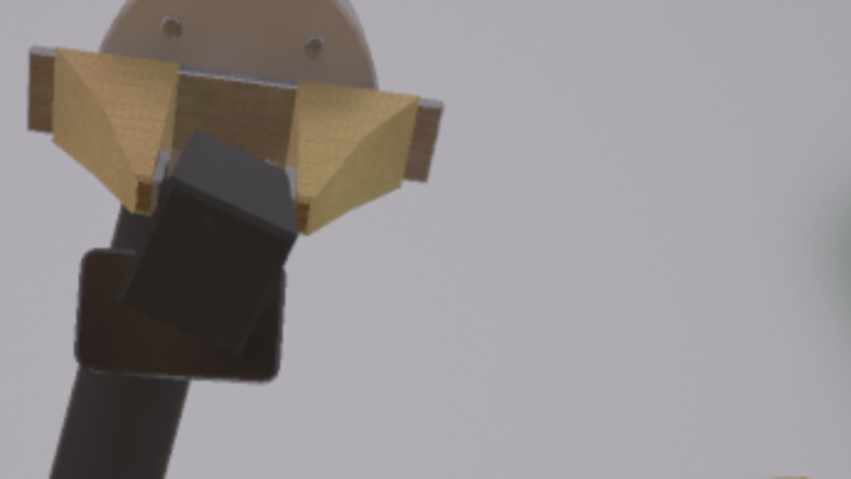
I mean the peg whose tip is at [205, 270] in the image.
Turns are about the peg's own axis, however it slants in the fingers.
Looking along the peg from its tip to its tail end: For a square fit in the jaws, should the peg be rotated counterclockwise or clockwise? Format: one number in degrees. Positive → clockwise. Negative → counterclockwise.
-18
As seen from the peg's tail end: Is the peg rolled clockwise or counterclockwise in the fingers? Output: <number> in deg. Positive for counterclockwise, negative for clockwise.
18
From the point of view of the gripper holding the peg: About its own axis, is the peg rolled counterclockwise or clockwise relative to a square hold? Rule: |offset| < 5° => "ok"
counterclockwise
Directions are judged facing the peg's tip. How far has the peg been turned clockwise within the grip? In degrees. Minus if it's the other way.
18
